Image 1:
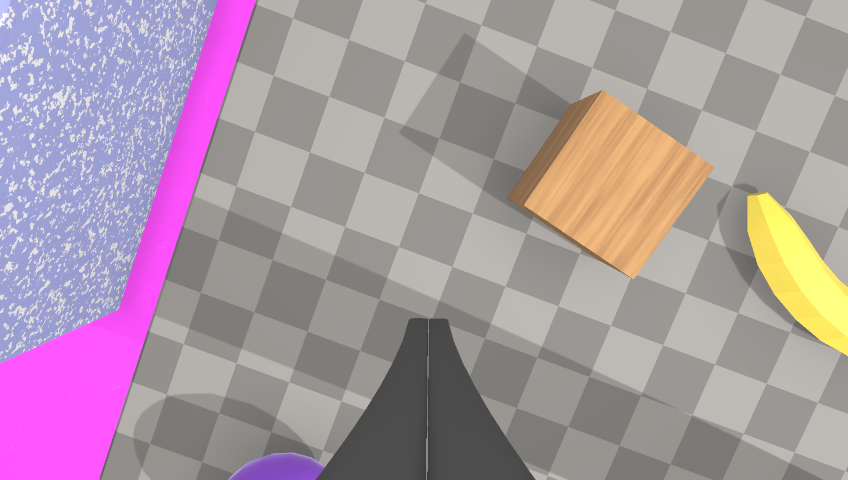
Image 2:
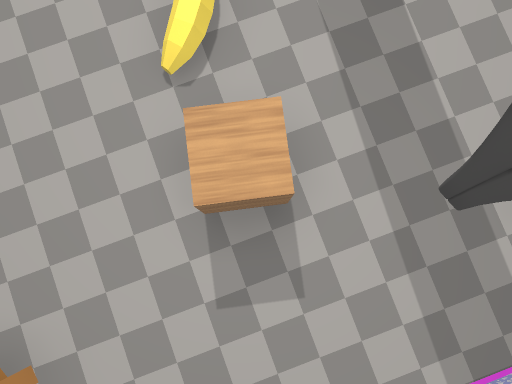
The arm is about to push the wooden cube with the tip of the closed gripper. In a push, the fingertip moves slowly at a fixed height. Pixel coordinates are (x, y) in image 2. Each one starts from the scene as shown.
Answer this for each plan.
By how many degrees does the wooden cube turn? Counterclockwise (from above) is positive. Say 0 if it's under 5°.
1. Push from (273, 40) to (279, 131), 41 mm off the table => -20
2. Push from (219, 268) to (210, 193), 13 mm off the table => -24
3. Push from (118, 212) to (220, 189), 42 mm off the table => 27
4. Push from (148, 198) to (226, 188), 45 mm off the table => 31
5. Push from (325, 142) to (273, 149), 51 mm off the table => 0
